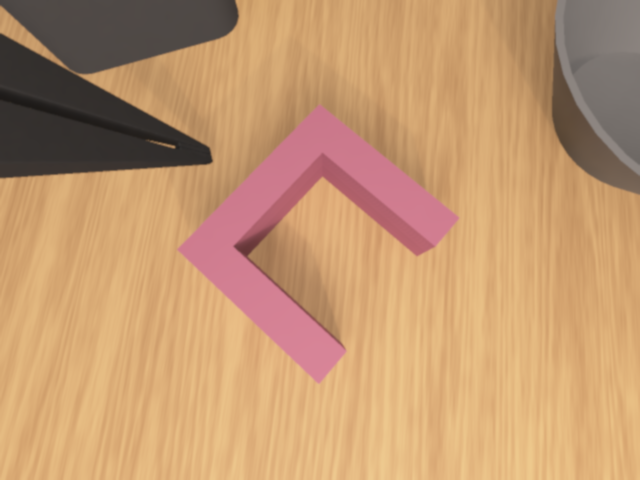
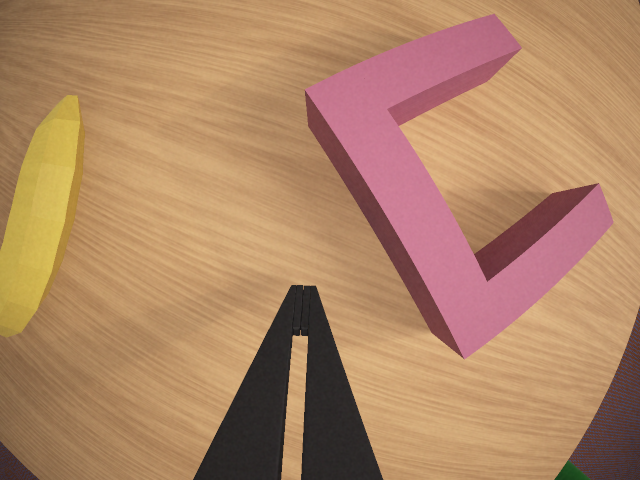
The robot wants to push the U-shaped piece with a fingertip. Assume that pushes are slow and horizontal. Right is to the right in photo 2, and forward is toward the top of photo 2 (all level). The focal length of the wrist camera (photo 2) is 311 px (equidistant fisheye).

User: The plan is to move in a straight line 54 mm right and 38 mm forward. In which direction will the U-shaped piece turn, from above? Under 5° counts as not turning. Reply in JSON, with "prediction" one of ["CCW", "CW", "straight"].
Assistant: {"prediction": "straight"}

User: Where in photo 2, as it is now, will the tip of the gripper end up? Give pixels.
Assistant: (450, 184)

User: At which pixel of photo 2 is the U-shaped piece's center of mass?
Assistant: (459, 179)

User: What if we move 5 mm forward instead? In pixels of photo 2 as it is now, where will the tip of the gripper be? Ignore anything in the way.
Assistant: (303, 273)

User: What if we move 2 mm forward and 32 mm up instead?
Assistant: (297, 300)

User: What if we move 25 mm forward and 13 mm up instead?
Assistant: (301, 214)

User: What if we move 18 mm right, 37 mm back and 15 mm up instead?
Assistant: (357, 403)

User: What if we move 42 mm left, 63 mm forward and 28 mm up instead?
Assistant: (166, 90)
